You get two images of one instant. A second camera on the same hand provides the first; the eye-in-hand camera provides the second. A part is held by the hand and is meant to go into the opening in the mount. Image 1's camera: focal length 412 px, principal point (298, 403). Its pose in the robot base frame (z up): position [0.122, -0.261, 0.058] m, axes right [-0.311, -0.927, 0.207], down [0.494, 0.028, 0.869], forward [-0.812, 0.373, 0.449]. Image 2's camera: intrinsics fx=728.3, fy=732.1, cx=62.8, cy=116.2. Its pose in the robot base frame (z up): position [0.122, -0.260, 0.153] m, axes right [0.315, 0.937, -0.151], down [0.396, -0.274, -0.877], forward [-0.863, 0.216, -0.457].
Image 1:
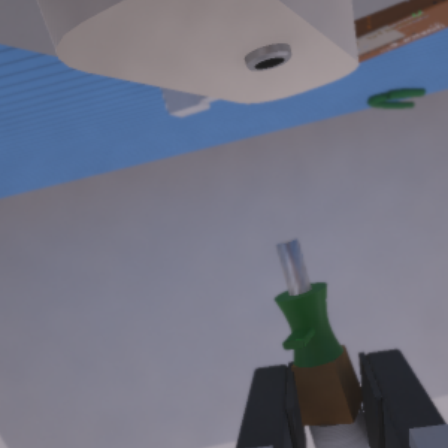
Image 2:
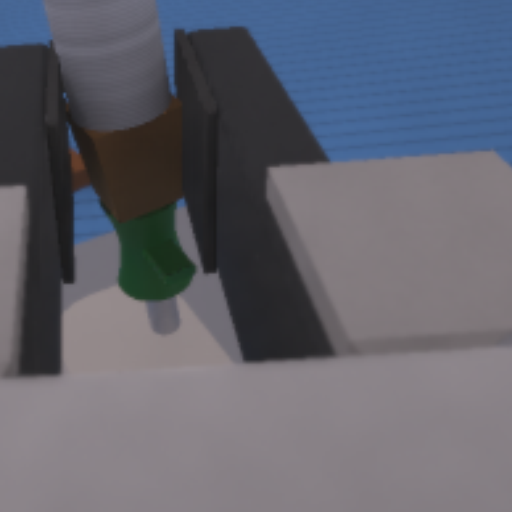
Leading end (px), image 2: (165, 324)
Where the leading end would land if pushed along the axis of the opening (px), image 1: (248, 60)

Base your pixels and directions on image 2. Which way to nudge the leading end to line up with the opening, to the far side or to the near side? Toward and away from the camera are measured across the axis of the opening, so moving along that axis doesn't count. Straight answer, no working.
Far side

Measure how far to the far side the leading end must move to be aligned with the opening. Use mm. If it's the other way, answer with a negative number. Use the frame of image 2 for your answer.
4.9

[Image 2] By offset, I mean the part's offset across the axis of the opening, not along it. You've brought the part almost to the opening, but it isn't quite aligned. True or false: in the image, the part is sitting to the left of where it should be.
False

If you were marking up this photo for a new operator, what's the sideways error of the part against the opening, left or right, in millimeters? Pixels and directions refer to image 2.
Right, 3.5 mm
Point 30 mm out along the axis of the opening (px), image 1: (303, 237)
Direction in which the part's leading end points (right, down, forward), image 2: [0.21, 0.87, 0.45]
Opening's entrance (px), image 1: (269, 63)
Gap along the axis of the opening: 29.6 mm
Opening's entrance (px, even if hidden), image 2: (157, 425)
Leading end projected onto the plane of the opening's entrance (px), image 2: (179, 446)

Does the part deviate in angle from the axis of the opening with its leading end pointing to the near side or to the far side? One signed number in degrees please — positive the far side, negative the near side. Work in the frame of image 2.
0

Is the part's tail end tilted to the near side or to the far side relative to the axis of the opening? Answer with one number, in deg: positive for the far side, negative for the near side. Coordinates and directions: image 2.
0
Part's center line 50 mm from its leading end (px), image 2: (108, 42)
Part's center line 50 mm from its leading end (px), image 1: (341, 441)
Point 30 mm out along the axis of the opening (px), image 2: (141, 303)
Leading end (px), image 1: (286, 241)

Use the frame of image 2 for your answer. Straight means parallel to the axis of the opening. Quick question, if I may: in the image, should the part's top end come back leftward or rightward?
It should come back 4° rightward.

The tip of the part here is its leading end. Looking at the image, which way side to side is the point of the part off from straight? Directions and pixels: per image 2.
Right
